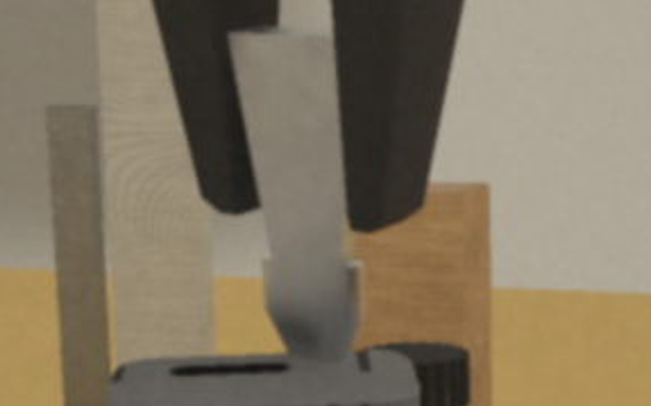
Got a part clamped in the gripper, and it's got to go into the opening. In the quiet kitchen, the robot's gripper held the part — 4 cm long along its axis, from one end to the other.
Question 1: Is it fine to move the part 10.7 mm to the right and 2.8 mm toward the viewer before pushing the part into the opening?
No. That move goes the wrong way. Roll the part 31 degrees anticlockwise, as seen from its tail end. Shift the part 10.7 mm to the left and 2.8 mm toward the viewer. Then guide it straight in.
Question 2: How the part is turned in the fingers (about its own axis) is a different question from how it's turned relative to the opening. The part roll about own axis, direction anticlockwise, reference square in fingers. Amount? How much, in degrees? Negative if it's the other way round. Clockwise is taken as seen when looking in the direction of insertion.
+7
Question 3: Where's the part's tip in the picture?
[315, 357]
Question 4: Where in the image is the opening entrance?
[229, 369]
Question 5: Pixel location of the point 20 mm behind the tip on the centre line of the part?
[309, 201]
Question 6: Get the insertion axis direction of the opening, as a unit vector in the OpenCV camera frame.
[0.03, 0.96, 0.29]
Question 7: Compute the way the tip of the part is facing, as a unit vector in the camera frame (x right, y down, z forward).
[0.04, 0.95, 0.30]
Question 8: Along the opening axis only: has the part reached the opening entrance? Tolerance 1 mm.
yes
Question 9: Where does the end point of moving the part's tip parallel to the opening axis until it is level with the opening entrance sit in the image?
[315, 359]
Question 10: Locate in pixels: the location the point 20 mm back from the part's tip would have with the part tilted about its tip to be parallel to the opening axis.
[311, 200]
